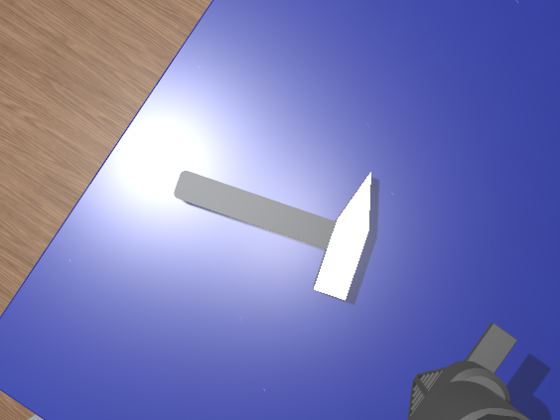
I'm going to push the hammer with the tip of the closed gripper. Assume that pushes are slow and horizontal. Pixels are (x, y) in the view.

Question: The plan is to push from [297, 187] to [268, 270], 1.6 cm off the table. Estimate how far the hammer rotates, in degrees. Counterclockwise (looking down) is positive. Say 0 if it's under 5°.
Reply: 49
